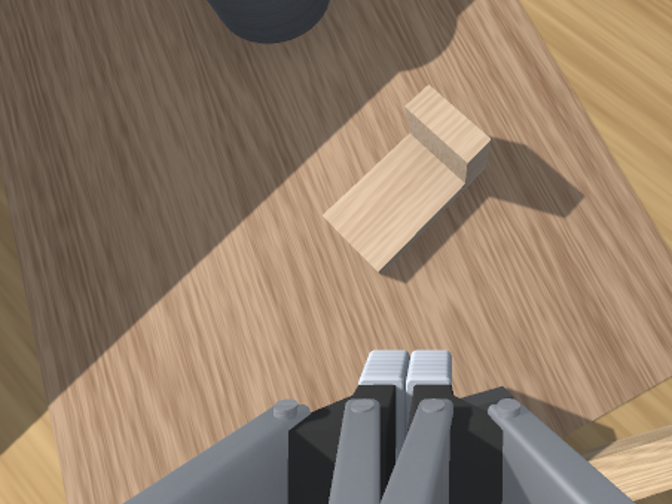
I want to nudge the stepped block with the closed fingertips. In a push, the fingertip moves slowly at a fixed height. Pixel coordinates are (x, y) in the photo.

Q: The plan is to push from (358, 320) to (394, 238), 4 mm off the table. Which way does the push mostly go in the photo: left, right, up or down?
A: up

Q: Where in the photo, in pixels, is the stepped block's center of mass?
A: (421, 171)

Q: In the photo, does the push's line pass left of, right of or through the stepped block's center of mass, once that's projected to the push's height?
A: Through it

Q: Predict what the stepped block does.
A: It slides along with almost no turn.
